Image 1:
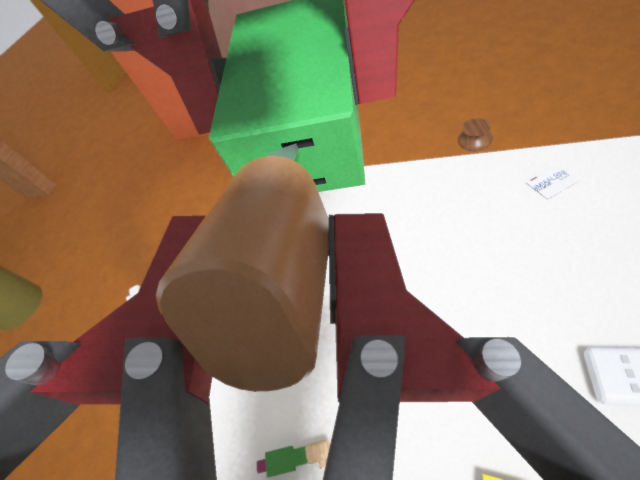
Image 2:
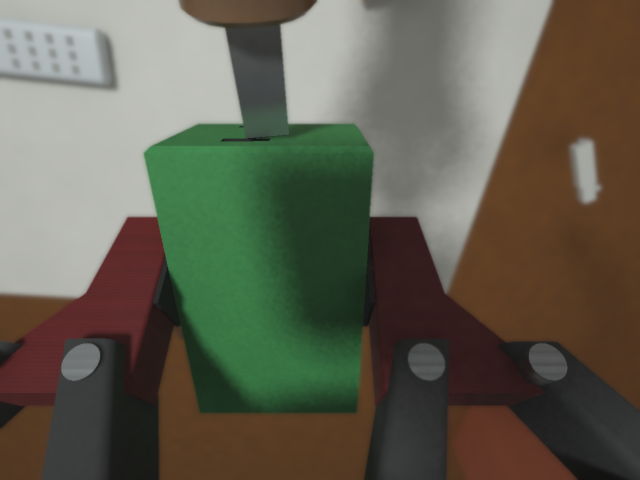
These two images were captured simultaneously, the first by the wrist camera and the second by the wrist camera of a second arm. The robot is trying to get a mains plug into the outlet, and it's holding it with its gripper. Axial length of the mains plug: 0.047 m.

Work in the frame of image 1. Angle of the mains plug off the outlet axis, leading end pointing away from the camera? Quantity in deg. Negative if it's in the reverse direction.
24

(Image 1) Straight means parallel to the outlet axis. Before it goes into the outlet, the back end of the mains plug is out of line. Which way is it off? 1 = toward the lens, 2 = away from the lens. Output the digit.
1

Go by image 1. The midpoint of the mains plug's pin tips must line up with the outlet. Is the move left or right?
right

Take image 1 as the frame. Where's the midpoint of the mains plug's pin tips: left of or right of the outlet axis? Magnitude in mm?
left, 2 mm

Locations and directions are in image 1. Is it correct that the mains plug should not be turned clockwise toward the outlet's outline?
No

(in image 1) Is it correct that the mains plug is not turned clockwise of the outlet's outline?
Yes

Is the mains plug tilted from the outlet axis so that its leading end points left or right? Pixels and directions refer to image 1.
right

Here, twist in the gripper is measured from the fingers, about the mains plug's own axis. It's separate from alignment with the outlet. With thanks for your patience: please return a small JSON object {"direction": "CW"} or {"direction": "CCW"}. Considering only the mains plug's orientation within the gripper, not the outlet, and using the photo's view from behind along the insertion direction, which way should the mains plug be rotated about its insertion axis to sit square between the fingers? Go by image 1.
{"direction": "CW"}

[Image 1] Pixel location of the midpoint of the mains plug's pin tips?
(295, 176)

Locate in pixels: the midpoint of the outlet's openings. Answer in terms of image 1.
(305, 164)

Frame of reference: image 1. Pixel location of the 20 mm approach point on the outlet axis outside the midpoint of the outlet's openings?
(303, 238)

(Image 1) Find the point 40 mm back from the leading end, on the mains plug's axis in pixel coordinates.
(252, 297)

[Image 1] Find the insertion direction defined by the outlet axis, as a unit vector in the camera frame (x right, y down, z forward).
[-0.01, -0.85, 0.53]

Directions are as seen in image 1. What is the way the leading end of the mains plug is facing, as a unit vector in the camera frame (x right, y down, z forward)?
[0.09, -0.55, 0.83]

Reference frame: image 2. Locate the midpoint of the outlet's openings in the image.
(253, 132)

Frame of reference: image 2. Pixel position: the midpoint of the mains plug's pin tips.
(265, 112)

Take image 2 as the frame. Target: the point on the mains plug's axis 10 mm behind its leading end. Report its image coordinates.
(256, 45)

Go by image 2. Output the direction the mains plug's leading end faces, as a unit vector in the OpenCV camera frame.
[0.00, 0.63, 0.78]

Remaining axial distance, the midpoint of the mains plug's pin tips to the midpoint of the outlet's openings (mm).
3 mm

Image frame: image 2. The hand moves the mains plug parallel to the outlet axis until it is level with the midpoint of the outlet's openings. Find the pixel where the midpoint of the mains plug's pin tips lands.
(266, 132)

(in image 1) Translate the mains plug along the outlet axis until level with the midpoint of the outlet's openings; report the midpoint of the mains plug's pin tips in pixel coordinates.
(295, 166)

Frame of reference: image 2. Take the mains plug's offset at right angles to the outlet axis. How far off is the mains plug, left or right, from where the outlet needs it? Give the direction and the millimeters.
2 mm right

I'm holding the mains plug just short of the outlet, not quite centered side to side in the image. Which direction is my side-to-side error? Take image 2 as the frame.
Rightward.
